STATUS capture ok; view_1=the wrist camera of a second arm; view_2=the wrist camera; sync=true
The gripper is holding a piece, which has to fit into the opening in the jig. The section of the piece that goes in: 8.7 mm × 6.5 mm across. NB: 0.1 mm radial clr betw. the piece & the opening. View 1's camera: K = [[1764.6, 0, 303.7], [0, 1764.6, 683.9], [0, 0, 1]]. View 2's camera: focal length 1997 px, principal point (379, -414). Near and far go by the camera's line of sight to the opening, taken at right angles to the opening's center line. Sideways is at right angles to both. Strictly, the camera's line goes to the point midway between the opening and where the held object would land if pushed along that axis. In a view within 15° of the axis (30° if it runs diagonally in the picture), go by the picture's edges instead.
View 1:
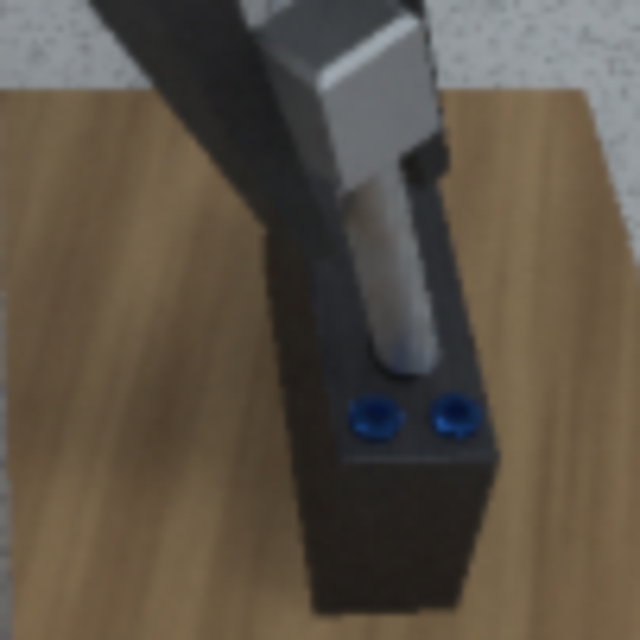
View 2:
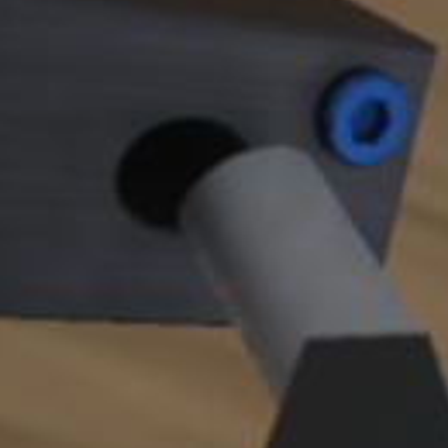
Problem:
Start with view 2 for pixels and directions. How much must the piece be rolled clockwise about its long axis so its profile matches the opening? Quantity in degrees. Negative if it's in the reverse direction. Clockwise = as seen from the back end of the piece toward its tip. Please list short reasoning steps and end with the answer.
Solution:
Across its tip, its midline runs from (181, 221) to (314, 170)
Matched to the opening, that would run from (186, 190) to (309, 200)
So it's rolled about 30° anticlockwise
Final answer: 30

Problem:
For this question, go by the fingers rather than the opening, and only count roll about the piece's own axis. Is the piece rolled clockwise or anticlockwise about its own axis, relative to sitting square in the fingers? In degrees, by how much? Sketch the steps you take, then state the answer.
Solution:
Across its tip, its midline runs from (181, 221) to (314, 170)
Square in the fingers, that would run from (181, 220) to (315, 171)
So it's rolled about 1° anticlockwise
Final answer: 1° anticlockwise

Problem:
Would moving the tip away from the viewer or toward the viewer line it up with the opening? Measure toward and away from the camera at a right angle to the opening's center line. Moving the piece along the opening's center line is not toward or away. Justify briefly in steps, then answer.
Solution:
View 2: tip at (248, 195), opening at (185, 176)
View 1: tip at (407, 350), opening at (399, 352)
Let g be the gap along the axis, d the offset away from view 2's camera, and s the offset downward in view 2
s ≈ -1.3 mm
In view 2 it looks 3.7 mm out along the axis: 0.55 g + 0.83 d + 0.01 s = 3.7
In view 1 it looks 0.4 mm out along the axis: 0.69 g - 0.71 d + 0.13 s = 0.4
Solving: g = 3.2 mm, d = 2.3 mm
Final answer: Toward

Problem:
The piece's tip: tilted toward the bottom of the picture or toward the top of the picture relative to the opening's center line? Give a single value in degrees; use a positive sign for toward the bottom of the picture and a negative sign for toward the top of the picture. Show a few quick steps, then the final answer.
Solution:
Tip at (248, 195)
10 mm back along its center line: (314, 308)
If it were straight, that would be at (332, 259)
The difference has a component of 49.9 px toward the bottom of the picture
At about 18.79 px/mm, that's 49.9 / 18.79 = 2.7 mm
Its back end leans asin(2.7 / 10) = 16° that way, so its tip points toward the top of the picture
Final answer: -16

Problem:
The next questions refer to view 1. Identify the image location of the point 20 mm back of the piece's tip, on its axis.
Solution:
(378, 226)

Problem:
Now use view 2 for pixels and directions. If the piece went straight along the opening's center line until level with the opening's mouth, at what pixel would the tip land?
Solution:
(224, 177)

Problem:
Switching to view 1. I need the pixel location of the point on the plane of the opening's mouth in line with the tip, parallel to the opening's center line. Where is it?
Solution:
(403, 369)

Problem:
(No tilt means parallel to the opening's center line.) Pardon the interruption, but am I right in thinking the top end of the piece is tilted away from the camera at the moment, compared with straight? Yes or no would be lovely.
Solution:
No
